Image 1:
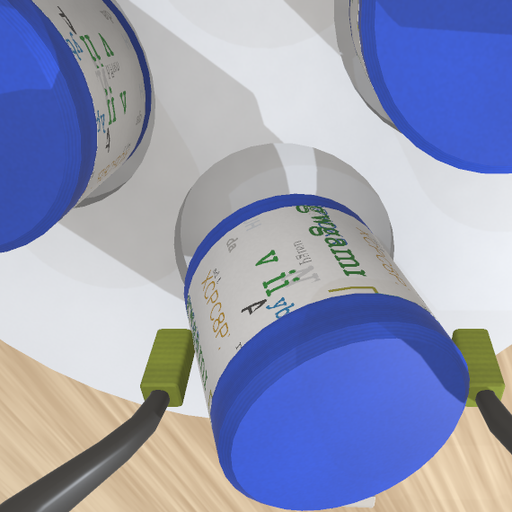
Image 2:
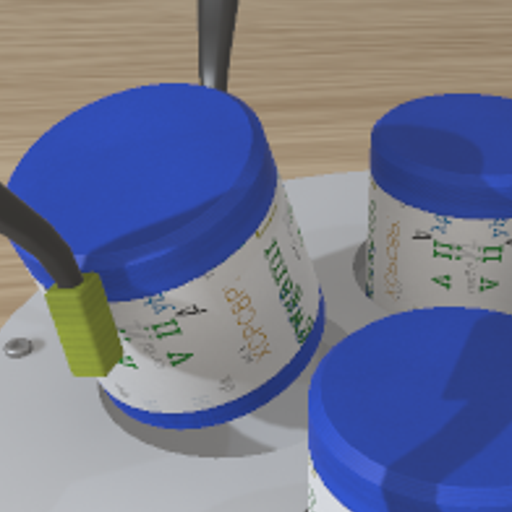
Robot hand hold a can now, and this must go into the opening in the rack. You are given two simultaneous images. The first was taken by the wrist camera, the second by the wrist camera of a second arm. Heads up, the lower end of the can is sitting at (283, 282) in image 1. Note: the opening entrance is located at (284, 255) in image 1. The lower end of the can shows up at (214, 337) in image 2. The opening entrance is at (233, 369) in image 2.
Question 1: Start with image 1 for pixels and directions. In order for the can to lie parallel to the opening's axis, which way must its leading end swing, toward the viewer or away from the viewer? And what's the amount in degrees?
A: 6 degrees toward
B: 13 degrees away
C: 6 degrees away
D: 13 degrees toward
C

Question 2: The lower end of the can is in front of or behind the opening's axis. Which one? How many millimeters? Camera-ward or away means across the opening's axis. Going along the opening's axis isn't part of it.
Behind, 4 mm

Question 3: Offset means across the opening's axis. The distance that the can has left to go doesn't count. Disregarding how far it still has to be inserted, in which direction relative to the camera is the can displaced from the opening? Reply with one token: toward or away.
away

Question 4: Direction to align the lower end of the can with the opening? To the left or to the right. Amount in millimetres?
Left, 1 mm

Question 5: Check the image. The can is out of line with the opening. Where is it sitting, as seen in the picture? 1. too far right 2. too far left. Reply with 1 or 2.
1

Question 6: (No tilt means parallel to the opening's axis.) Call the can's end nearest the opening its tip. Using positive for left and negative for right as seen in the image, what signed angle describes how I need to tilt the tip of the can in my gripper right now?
-19°

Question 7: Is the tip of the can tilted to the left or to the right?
The tip is tilted to the left.

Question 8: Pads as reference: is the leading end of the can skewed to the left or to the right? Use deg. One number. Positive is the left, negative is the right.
18
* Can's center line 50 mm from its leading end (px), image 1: (348, 424)
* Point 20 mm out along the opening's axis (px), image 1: (279, 289)
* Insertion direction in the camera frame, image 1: [0.00, -0.51, 0.86]
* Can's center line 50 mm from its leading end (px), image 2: (134, 172)
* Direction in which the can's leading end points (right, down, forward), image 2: [0.18, 0.69, 0.70]
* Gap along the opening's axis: 8 mm
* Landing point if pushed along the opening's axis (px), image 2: (216, 366)
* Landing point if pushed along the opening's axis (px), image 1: (285, 268)

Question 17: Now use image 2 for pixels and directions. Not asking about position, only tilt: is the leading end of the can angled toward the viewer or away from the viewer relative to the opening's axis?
Away

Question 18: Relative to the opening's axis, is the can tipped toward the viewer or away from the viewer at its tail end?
Toward

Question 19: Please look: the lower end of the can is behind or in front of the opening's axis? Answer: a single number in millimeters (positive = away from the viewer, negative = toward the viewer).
1

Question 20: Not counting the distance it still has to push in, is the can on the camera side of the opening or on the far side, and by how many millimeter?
On the far side, 1 mm.
